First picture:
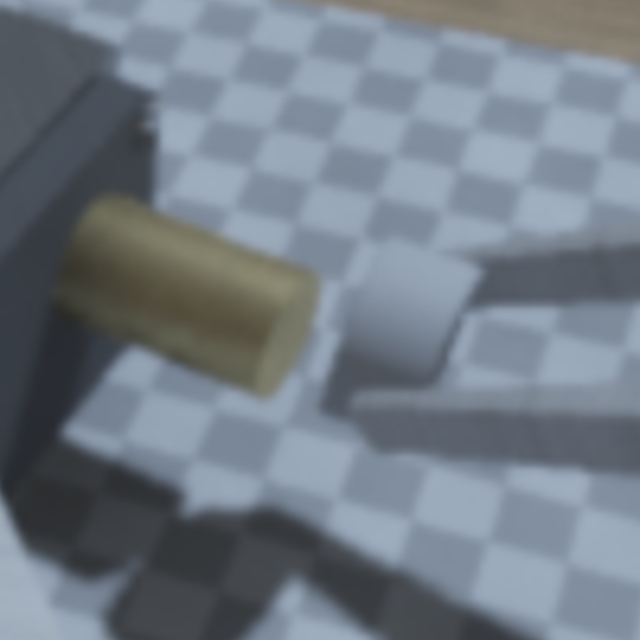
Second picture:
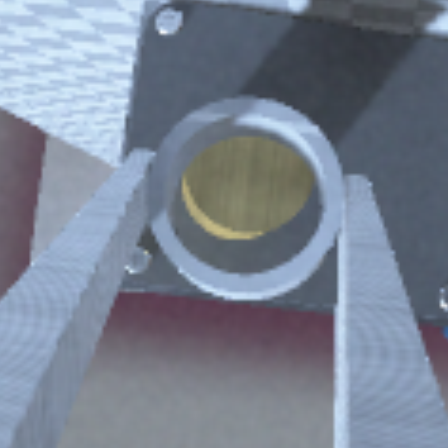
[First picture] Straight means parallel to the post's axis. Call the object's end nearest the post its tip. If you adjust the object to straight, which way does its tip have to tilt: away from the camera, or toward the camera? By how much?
Away from the camera, 8 degrees
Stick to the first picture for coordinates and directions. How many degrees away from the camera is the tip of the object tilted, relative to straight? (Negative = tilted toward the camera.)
-8°
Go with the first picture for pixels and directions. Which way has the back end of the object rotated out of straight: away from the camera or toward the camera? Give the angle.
Away from the camera, 8°
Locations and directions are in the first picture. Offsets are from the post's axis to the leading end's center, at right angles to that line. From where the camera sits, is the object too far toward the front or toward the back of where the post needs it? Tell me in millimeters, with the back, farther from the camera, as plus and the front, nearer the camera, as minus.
-6 mm
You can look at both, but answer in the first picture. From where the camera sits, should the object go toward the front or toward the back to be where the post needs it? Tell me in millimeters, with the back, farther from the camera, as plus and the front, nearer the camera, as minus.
+6 mm
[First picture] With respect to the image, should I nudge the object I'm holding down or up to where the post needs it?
down
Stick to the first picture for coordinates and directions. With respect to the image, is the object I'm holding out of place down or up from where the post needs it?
up
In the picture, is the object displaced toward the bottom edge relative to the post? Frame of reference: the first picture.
No
